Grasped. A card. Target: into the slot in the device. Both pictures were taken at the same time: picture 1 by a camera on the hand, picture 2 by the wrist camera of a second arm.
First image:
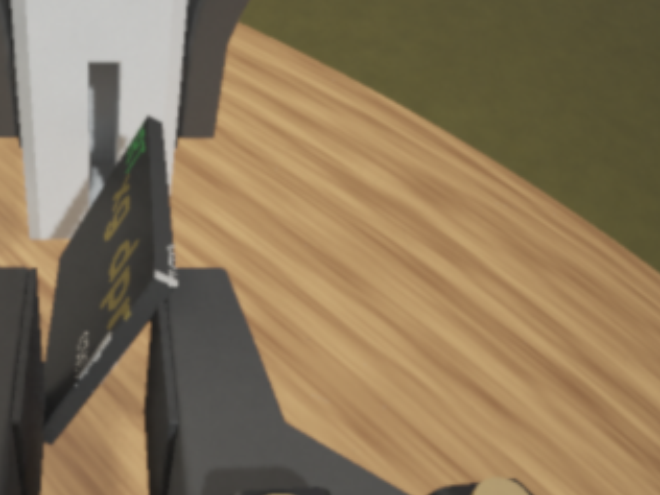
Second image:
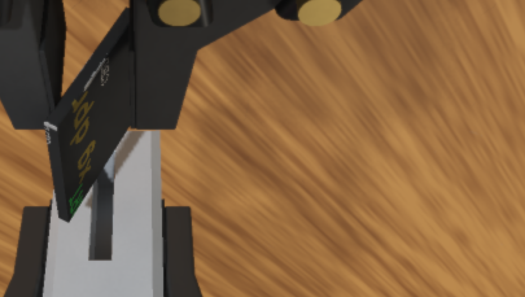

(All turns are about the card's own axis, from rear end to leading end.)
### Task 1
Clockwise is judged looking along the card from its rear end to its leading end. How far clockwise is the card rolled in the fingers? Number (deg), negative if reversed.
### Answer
27
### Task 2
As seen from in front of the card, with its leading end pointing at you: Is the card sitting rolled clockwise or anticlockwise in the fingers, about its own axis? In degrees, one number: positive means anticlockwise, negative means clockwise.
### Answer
27
